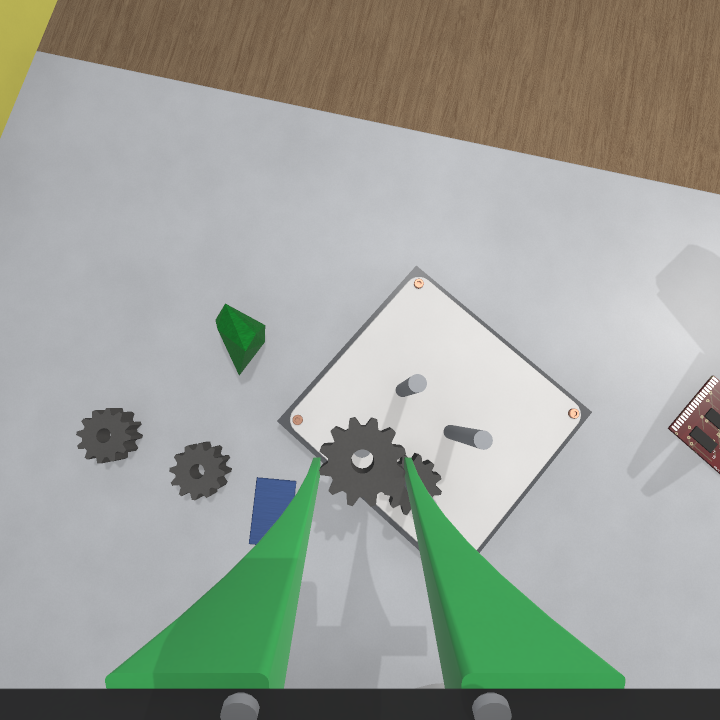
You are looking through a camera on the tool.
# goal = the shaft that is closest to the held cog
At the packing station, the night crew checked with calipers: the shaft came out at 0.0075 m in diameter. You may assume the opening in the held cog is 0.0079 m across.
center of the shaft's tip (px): (361, 448)
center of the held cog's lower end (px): (362, 457)
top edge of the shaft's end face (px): (361, 438)
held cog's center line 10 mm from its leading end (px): (362, 460)
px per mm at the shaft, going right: 2.5
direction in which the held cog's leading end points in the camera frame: [0.00, 0.12, 0.99]
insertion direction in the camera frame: [0.00, 0.12, 0.99]
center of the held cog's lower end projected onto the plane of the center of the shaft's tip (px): (362, 453)
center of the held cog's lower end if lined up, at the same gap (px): (362, 450)

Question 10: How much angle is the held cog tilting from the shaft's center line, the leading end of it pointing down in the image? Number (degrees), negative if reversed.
0

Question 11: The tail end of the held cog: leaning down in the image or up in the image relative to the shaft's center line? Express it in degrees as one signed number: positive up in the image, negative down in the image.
0

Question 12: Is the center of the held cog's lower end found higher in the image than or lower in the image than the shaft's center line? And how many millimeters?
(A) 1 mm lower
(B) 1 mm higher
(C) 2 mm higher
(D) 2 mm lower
D

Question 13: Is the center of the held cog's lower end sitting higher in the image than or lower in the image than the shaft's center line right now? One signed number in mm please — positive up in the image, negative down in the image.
-2
